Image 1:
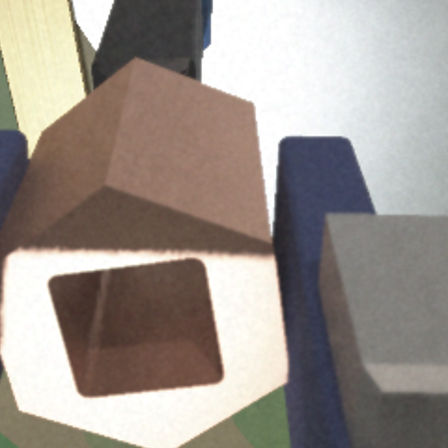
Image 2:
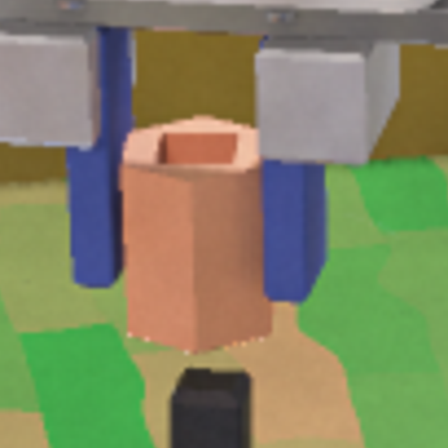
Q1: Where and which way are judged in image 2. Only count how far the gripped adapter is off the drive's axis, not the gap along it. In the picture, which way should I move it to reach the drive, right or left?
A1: right
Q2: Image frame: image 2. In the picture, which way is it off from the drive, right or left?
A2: left
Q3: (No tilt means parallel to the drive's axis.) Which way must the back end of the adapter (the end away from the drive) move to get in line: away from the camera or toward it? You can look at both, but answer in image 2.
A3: Away from the camera
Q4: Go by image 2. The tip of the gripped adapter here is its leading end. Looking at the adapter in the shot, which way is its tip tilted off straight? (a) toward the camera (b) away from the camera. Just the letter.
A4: b
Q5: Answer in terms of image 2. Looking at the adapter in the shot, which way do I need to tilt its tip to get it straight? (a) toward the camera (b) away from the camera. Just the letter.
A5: a
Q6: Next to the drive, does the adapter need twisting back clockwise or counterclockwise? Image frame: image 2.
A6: clockwise
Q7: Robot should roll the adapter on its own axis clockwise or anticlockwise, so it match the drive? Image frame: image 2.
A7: clockwise
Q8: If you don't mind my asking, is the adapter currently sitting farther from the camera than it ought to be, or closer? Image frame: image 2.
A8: farther
